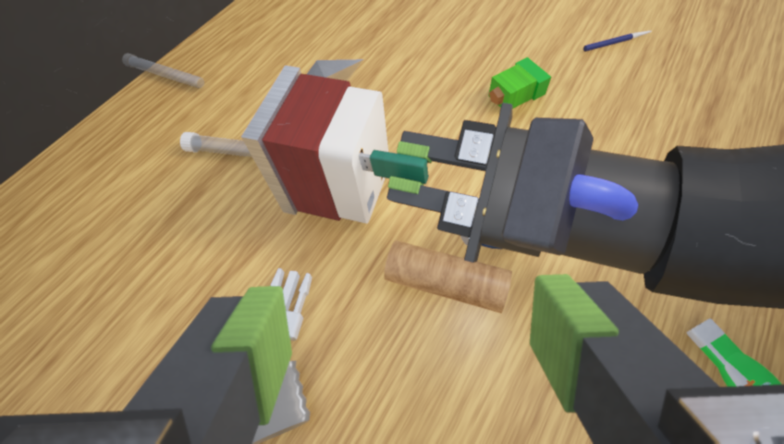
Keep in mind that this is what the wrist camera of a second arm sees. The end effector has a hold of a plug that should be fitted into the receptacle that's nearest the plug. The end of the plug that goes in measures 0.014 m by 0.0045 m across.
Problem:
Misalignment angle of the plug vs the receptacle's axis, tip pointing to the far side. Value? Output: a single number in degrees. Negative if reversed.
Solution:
7
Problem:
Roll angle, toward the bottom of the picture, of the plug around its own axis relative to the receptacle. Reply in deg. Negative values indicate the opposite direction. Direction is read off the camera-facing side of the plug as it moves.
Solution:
-3
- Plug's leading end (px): (361, 160)
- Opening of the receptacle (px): (362, 156)
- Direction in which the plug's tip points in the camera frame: [-0.92, -0.21, 0.32]
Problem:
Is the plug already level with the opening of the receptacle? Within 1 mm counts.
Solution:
Yes
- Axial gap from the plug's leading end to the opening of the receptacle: 1.0 mm
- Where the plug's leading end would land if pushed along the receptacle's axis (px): (360, 160)
